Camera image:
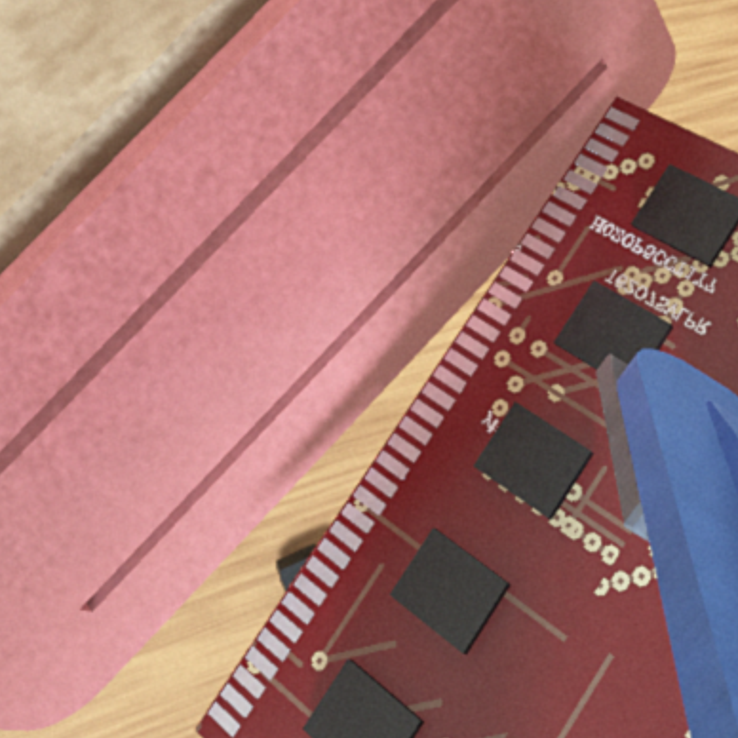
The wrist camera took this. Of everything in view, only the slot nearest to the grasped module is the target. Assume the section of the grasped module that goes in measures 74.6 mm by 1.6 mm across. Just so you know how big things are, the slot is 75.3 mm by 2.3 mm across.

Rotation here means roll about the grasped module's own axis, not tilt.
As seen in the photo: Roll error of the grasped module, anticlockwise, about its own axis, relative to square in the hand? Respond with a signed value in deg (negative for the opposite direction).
-18.7
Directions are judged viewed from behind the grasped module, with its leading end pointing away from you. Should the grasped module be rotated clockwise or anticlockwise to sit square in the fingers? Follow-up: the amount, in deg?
18.7° anticlockwise
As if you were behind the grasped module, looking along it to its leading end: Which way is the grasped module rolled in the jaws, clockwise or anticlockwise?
clockwise
